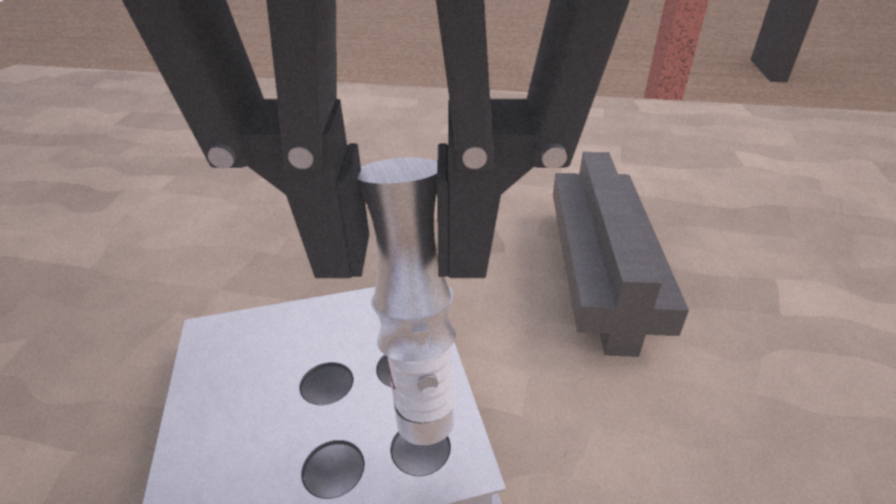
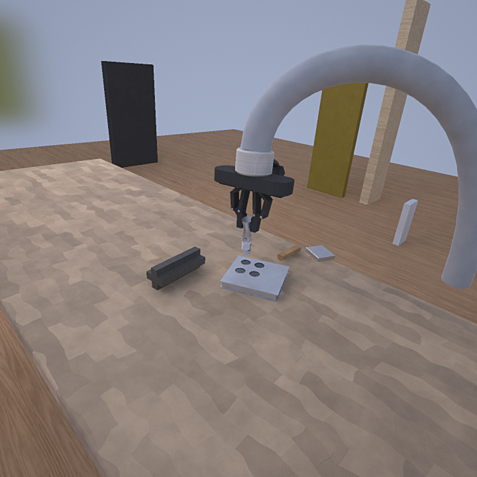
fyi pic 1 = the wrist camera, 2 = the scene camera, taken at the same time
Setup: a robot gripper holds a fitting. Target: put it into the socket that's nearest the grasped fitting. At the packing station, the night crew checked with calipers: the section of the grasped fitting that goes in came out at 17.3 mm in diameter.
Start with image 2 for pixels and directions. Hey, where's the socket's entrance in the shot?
(245, 262)
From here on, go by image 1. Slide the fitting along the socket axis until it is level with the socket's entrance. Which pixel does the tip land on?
(428, 462)
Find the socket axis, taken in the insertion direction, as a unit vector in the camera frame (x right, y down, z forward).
[0.02, 0.80, 0.60]
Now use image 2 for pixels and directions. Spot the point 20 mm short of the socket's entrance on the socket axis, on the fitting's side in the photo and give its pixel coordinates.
(246, 253)
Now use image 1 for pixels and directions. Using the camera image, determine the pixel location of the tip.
(426, 423)
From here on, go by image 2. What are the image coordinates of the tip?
(246, 251)
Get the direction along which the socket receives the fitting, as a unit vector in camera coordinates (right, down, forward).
[-0.06, 0.90, 0.44]
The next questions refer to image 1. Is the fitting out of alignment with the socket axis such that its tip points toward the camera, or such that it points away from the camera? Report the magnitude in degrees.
12 deg toward
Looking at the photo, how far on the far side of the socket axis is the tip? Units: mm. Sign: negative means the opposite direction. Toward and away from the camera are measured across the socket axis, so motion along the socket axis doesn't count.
-6
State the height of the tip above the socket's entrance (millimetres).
21
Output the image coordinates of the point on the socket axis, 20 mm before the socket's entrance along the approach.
(417, 410)
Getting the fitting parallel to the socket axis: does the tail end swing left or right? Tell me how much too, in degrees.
2 deg right
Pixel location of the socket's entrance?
(420, 447)
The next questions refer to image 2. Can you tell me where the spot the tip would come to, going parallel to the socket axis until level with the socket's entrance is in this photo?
(245, 260)
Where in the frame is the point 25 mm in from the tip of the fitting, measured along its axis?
(246, 242)
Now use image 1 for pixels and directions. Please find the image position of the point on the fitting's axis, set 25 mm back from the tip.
(418, 355)
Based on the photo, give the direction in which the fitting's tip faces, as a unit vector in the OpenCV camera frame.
[0.06, 0.90, 0.43]
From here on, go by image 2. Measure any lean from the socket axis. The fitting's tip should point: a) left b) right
a
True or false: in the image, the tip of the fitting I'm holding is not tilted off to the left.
True
